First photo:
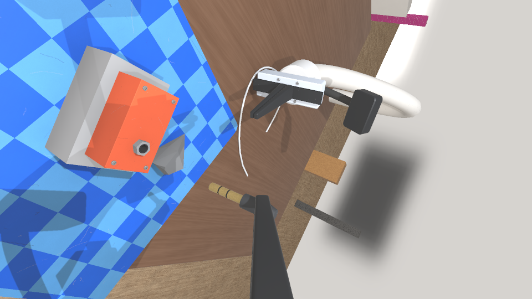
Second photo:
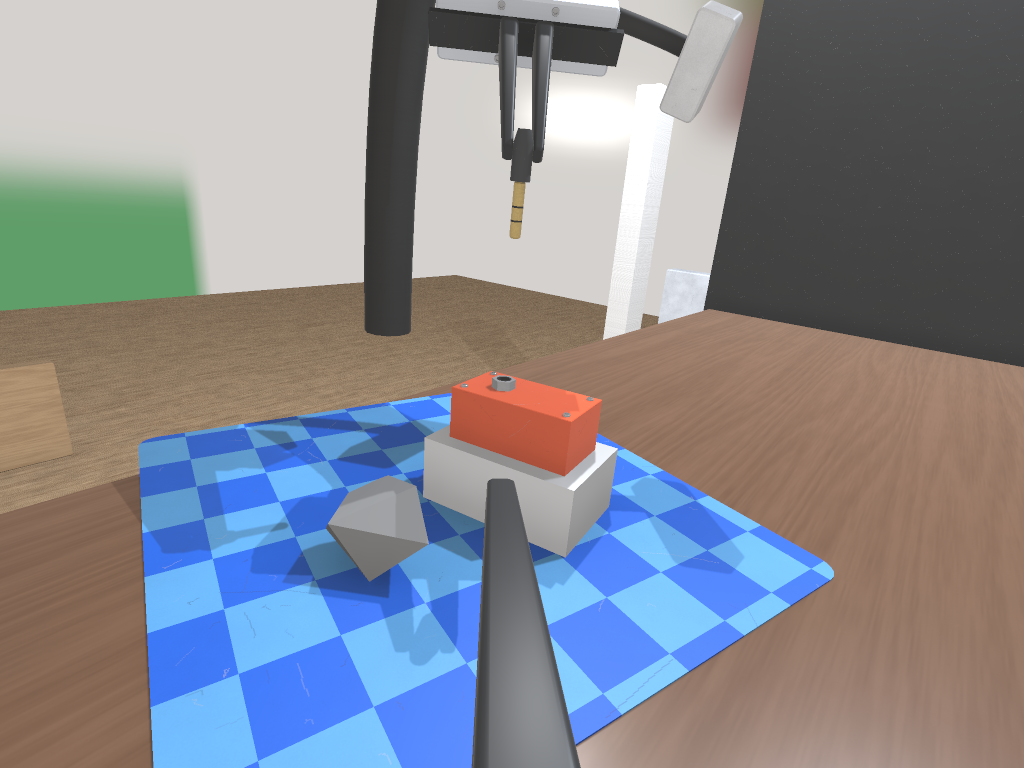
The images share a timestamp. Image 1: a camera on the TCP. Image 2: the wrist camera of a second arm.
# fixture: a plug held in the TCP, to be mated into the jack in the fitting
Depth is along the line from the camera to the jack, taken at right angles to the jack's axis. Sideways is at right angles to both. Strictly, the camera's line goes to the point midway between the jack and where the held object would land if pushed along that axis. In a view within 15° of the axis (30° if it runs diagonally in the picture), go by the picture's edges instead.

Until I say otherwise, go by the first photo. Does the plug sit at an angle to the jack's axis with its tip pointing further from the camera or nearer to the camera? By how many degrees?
Nearer, 3 degrees
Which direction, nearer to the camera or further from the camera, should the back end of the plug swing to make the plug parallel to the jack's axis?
Nearer
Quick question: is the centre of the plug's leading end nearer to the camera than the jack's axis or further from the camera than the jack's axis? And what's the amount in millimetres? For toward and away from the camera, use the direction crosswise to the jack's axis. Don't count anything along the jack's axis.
0 mm
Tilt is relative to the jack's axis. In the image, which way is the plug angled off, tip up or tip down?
Tip down
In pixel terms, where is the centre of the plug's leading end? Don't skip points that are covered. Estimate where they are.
(210, 185)
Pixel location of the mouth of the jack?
(143, 148)
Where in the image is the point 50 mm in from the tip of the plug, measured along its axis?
(268, 211)
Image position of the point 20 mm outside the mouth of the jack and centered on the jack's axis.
(157, 156)
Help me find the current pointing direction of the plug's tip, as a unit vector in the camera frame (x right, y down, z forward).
[-0.87, -0.30, 0.39]
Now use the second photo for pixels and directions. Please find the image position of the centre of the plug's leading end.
(514, 238)
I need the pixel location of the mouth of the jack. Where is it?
(504, 378)
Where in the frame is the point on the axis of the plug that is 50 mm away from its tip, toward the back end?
(523, 140)
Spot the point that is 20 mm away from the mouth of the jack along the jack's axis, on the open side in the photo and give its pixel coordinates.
(506, 347)
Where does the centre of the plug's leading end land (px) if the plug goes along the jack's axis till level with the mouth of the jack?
(504, 378)
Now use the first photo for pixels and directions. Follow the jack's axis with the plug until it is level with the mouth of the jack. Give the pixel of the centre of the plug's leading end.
(143, 148)
